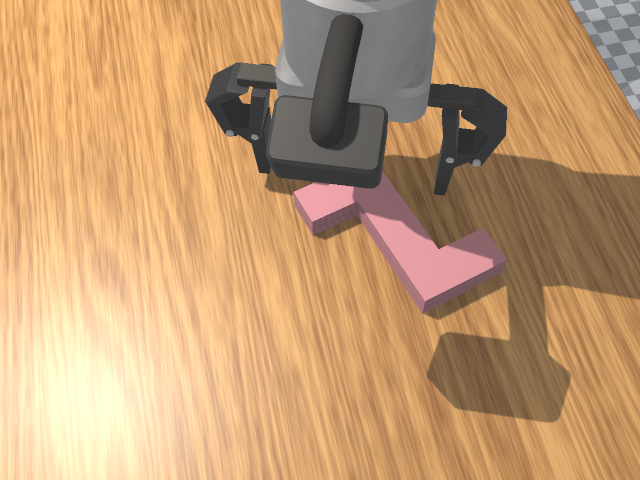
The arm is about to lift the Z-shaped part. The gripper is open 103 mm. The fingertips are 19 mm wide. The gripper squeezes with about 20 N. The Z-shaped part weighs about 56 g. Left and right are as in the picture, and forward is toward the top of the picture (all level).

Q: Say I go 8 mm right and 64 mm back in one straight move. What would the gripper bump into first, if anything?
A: The Z-shaped part
